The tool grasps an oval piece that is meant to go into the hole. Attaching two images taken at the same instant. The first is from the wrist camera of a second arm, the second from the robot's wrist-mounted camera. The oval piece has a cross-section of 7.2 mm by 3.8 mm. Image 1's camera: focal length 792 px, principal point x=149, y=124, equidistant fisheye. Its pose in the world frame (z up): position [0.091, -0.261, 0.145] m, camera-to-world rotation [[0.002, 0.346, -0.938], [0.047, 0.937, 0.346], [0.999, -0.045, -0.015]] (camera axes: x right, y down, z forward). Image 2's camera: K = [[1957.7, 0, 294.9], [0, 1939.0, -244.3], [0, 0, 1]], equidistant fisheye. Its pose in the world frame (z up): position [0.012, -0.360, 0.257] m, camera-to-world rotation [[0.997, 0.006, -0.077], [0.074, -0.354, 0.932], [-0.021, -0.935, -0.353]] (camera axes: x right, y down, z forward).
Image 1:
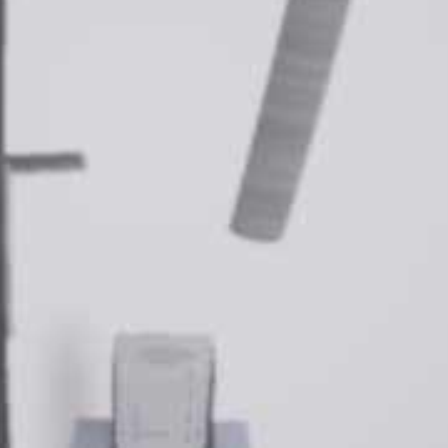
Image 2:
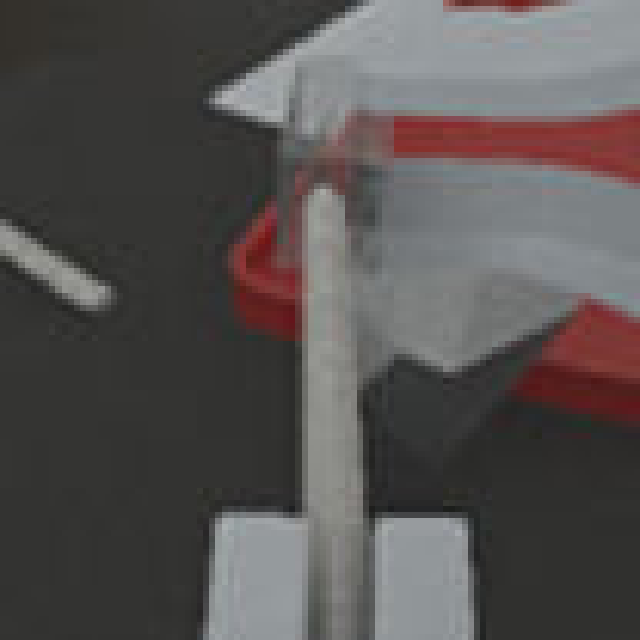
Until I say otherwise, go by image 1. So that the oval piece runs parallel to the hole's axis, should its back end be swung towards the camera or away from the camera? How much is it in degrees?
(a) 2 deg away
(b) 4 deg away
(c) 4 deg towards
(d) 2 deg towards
b
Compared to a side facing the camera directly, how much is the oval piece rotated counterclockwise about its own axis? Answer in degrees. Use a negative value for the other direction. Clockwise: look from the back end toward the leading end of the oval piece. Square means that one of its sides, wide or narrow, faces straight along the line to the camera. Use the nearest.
13
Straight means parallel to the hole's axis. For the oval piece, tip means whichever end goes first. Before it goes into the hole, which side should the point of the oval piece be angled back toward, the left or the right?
It should be angled back toward the right.
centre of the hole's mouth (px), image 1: x=164, y=353
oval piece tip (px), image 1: x=254, y=235
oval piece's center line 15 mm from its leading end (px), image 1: x=284, y=130
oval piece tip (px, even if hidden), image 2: x=324, y=219
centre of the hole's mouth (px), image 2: x=329, y=215
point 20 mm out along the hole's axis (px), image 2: x=312, y=322
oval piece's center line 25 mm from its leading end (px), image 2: x=328, y=332
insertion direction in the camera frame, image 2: [0.09, -0.29, 0.95]
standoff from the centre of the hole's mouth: 19.4 mm
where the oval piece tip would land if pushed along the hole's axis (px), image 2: x=340, y=121
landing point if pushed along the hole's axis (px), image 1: x=243, y=358
